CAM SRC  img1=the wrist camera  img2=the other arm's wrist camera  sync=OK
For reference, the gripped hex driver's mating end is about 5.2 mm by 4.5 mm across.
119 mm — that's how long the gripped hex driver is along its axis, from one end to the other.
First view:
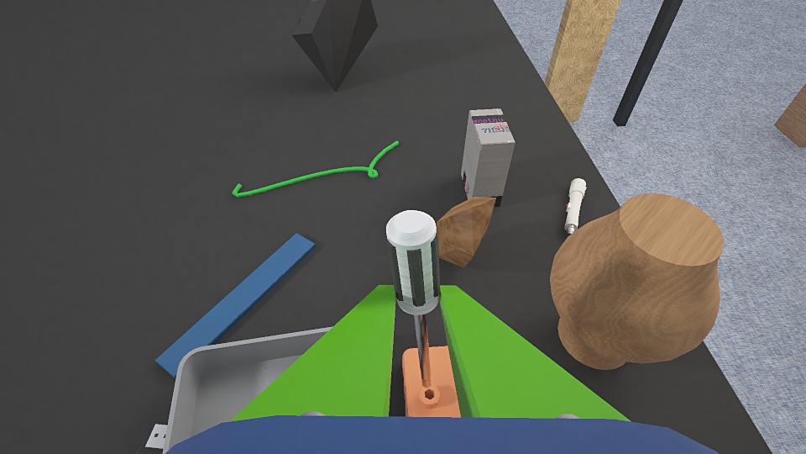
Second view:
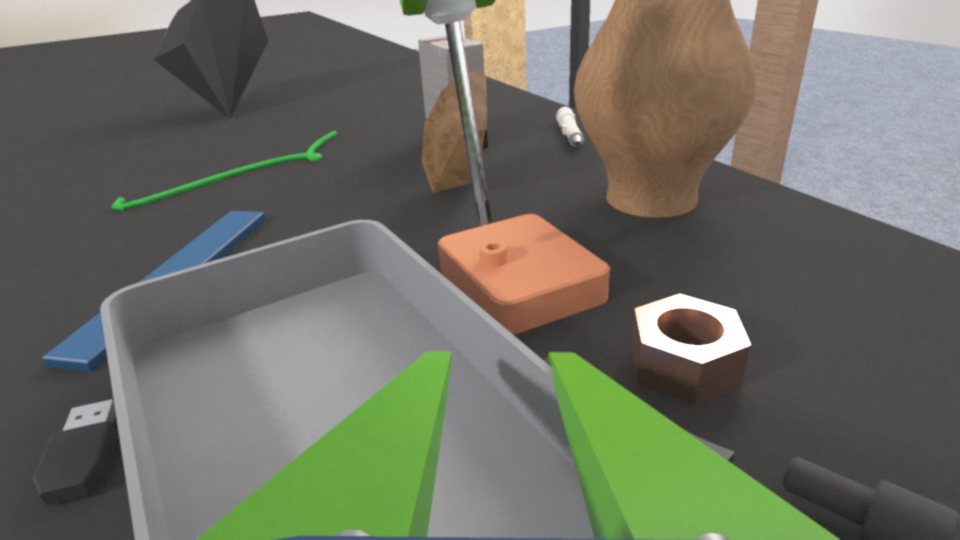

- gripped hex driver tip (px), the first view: (426, 383)
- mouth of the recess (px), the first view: (429, 394)
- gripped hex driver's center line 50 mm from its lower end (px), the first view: (421, 332)
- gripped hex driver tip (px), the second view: (485, 223)
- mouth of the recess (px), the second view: (493, 246)
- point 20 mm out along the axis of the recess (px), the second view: (490, 199)
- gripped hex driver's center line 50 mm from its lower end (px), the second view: (464, 92)
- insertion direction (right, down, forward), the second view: [0.05, 0.86, 0.51]
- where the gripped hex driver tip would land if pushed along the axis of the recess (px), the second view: (486, 245)
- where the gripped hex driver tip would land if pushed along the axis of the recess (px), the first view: (426, 390)
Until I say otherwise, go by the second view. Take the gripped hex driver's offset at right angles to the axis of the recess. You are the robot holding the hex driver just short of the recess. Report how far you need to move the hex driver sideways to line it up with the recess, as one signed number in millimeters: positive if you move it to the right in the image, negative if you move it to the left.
+2.4 mm
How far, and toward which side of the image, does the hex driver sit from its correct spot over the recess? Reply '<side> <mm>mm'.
left 2.4mm
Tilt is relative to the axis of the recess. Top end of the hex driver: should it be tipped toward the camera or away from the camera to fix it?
toward
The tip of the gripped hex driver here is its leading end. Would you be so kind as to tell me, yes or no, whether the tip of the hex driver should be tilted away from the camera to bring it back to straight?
Yes
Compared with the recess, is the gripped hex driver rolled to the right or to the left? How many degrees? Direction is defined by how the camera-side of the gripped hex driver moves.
left, 6°
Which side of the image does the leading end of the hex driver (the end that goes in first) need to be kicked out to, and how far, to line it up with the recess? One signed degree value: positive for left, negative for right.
6°
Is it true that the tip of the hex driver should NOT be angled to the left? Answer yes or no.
no
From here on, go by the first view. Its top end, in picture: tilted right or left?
left
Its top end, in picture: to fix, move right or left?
right
